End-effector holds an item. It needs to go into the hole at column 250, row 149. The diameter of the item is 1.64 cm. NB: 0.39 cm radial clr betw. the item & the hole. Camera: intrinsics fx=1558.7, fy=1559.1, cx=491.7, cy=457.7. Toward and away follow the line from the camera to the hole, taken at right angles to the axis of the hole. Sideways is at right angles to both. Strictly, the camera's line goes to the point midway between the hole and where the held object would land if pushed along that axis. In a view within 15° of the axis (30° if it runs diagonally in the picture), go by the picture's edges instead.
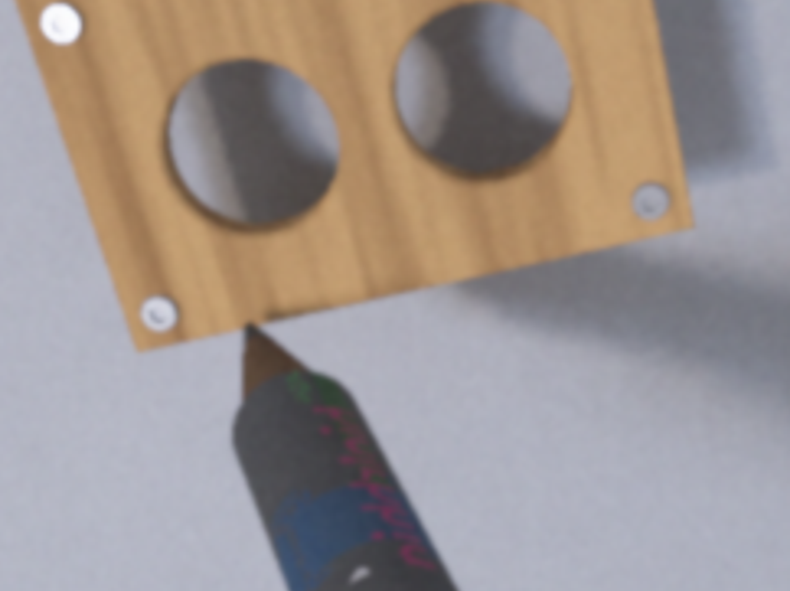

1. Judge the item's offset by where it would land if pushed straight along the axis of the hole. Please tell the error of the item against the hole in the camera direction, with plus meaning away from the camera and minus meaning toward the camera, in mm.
+21 mm

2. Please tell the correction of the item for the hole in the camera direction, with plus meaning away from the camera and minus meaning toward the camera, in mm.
-21 mm

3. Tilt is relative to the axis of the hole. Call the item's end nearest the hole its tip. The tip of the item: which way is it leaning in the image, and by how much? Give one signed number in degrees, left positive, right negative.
19.7°

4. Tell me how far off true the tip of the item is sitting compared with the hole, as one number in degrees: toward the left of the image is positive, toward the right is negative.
19.7°
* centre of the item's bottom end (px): [249, 327]
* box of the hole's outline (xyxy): [162, 60, 338, 235]
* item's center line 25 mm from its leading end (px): [287, 410]
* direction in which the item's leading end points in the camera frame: [-0.32, -0.49, 0.81]
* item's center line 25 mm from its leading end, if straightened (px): [221, 393]
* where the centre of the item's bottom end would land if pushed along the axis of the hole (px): [254, 315]
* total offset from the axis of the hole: 24 mm
